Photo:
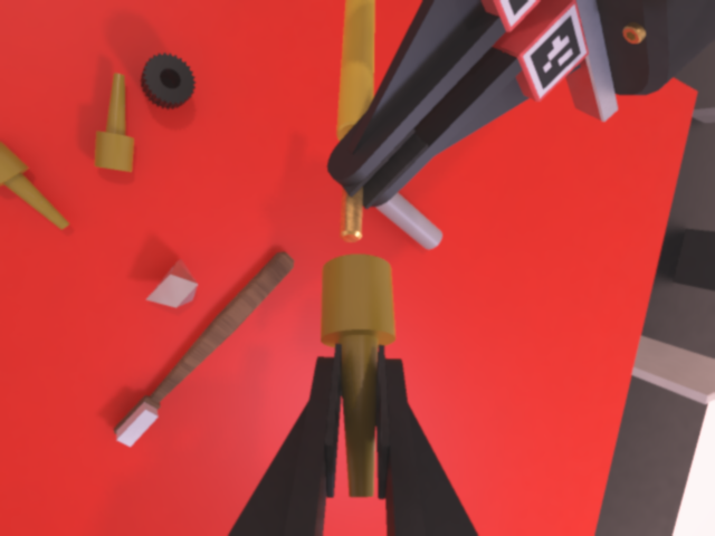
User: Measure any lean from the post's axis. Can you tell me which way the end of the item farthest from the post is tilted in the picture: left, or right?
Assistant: Right

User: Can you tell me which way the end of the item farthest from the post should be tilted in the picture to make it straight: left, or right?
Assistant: Left

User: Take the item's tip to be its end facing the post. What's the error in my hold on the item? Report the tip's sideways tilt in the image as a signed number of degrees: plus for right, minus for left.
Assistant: -3°

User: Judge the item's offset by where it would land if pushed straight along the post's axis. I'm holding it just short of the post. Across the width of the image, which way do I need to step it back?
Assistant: To the left.

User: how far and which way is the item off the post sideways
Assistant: 2 mm right

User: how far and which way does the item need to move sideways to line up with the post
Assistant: 2 mm left

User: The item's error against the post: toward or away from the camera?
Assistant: Toward

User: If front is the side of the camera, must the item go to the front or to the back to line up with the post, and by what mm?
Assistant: To the back, 2 mm.
